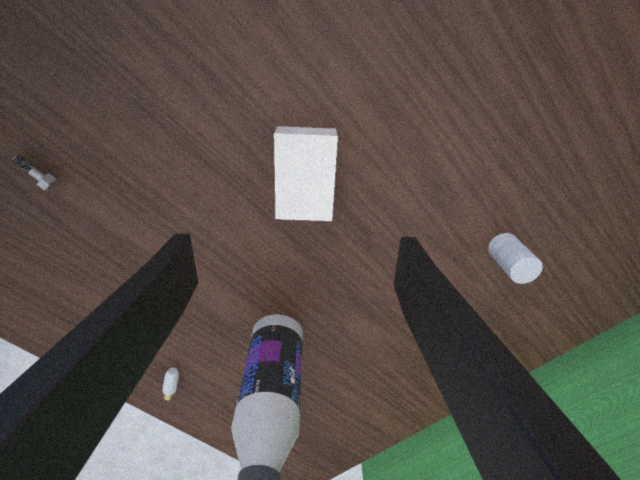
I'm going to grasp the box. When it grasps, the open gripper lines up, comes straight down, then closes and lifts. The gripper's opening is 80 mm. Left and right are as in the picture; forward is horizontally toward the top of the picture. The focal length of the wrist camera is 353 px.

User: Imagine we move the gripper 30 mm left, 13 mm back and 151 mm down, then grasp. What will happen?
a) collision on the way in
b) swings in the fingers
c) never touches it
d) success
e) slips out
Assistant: a

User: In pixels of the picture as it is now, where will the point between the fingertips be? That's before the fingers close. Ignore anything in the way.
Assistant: (267, 172)

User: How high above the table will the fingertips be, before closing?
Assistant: 8 mm
